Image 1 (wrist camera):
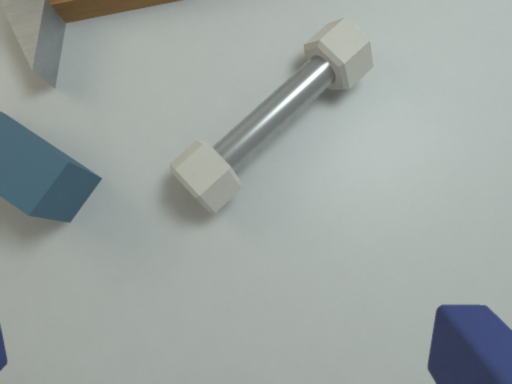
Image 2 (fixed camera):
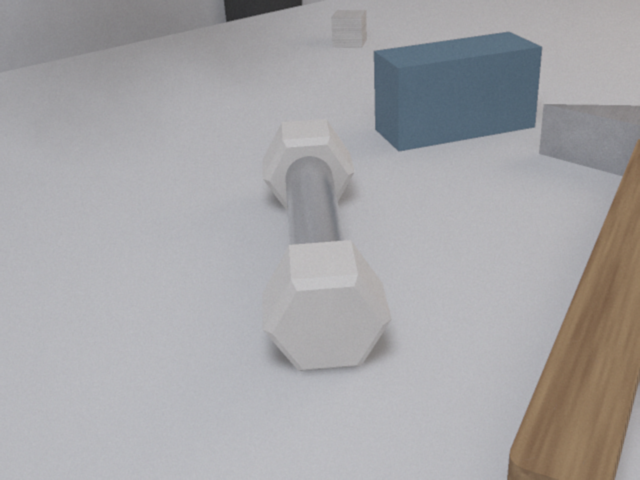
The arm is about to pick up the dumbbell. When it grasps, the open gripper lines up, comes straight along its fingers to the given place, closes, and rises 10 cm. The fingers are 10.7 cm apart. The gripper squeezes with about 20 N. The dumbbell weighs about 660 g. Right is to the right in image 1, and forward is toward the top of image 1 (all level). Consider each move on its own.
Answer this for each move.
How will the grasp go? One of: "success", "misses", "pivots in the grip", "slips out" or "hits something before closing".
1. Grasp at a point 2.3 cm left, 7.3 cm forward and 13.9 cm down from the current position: slips out
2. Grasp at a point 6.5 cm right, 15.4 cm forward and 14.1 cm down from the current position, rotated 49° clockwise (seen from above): slips out
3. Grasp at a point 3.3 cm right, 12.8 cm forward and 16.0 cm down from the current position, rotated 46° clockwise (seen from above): success
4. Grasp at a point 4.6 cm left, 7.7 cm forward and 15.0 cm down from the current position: hits something before closing
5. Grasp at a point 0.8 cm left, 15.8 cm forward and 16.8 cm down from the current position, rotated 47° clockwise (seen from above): hits something before closing
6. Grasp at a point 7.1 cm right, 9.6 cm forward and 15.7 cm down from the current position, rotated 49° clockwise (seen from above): hits something before closing
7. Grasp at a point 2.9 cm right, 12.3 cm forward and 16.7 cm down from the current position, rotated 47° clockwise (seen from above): success
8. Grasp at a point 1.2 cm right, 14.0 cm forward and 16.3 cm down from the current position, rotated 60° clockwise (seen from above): success
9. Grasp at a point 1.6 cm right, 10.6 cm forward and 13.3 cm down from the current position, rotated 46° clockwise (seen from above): misses
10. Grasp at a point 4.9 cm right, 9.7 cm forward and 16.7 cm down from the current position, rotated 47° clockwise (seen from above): success
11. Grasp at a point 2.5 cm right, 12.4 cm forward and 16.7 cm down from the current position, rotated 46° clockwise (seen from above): success
